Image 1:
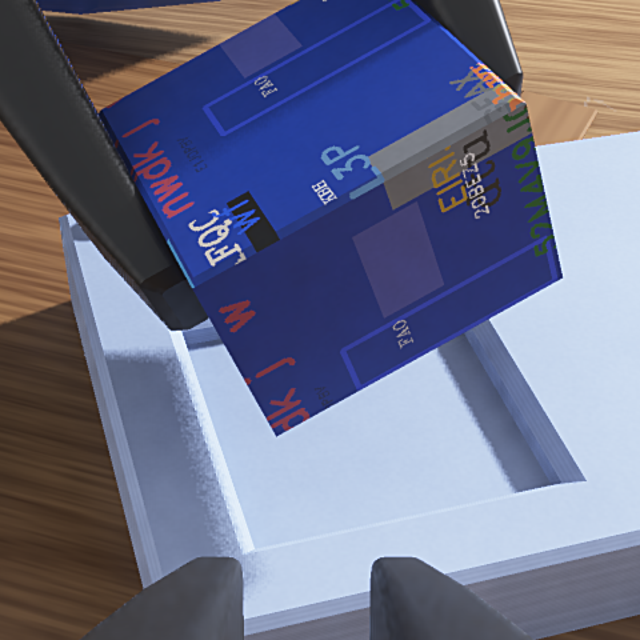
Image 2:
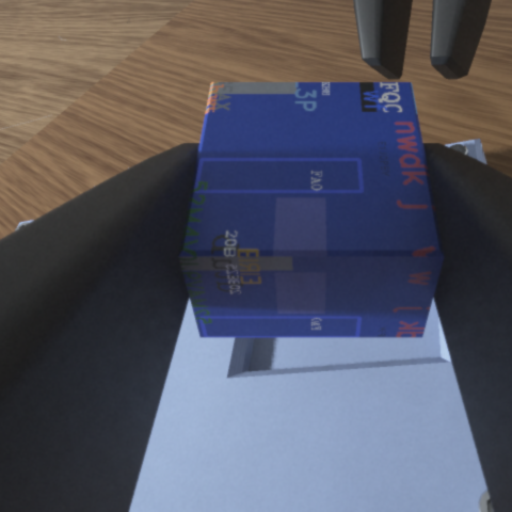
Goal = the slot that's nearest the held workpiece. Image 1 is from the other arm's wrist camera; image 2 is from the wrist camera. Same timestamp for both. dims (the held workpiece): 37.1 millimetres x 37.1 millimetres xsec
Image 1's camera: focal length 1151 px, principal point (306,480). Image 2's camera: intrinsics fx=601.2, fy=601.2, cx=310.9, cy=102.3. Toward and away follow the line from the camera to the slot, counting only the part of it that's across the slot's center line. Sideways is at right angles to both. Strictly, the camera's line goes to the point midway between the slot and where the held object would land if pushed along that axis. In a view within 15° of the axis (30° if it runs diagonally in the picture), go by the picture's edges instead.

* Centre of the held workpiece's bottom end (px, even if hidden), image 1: (356,271)
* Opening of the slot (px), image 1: (362,392)
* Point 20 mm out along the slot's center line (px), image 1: (373,271)
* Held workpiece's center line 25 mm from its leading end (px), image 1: (290,107)
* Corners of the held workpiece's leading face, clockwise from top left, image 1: (187,263), (420,133), (556,281), (281,434)
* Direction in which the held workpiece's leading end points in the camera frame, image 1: [0.32, 0.57, 0.76]
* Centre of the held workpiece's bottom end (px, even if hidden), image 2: (311,245)
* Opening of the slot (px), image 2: (339,268)
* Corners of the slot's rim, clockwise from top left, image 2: (268,208), (428,182), (438,351), (237,367)
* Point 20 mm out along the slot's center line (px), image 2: (306,210)
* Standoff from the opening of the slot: 15.9 mm
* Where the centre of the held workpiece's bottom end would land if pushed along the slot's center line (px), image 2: (338,290)
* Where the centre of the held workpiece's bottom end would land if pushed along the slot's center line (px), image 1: (349,366)
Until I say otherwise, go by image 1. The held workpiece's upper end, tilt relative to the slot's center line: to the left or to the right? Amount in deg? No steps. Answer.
Left, 20 degrees
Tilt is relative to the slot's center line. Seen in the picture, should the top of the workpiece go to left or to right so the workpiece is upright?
right
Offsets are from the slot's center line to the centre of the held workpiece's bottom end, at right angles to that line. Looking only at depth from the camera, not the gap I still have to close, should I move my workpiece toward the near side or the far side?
Toward the near side.
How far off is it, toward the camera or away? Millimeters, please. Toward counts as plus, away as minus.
-4.9 mm
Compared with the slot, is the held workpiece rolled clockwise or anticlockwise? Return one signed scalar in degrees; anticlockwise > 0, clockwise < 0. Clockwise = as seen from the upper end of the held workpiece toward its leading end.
5
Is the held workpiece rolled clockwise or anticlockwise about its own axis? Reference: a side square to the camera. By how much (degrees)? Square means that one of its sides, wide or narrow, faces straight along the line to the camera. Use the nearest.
Anticlockwise, 9 degrees
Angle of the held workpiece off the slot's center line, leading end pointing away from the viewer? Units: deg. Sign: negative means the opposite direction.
7
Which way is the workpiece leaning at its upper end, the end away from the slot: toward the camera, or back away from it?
Toward the camera
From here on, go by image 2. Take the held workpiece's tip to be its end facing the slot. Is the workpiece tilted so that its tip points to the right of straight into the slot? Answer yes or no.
no
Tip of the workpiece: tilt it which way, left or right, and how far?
17° to the right
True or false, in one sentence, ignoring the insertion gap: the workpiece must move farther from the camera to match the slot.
True, it must move farther from the camera.
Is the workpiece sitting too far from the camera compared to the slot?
No
